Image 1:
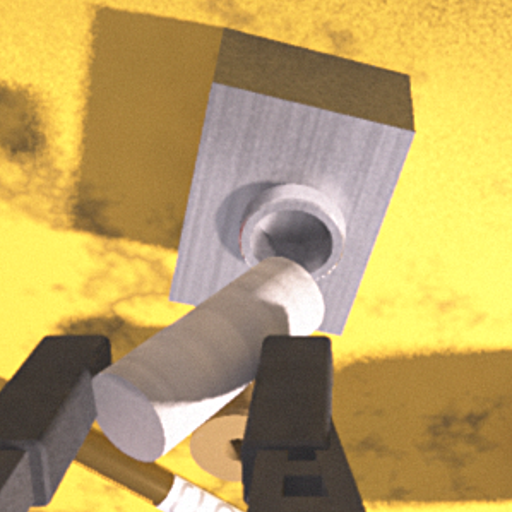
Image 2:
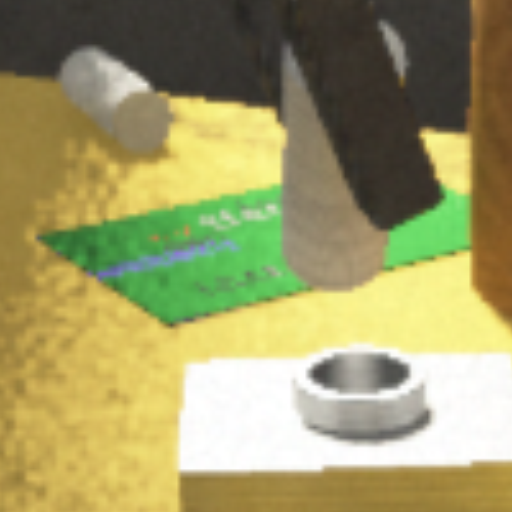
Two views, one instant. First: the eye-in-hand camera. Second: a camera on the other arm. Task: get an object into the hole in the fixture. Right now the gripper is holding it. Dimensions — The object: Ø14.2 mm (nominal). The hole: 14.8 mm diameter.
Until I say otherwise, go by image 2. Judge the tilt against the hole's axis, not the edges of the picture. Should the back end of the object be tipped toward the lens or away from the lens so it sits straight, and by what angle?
Away from the lens, 34°
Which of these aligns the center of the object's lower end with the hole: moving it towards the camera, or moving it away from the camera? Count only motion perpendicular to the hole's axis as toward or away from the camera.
away
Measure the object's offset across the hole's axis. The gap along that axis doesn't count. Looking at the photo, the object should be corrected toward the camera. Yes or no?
No
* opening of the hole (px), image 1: (291, 243)
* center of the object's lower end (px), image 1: (287, 296)
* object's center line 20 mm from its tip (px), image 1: (208, 355)
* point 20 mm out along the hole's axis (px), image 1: (287, 316)
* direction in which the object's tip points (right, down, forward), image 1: [0.55, -0.47, 0.69]
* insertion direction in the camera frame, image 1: [0.00, -0.67, 0.75]
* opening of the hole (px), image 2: (359, 372)
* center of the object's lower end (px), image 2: (334, 248)
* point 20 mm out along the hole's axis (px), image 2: (356, 236)
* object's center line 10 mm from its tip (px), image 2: (337, 202)
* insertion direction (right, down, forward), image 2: [-0.02, 0.85, 0.53]
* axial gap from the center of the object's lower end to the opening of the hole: 18.6 mm
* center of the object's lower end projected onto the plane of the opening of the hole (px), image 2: (338, 375)
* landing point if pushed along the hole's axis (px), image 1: (291, 229)
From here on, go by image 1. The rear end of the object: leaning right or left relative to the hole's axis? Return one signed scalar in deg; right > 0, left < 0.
-33
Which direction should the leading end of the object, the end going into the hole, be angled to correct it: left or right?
left
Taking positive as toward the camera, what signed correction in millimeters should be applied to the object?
-3.1 mm
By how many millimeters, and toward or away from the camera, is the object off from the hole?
3.1 mm toward the camera.
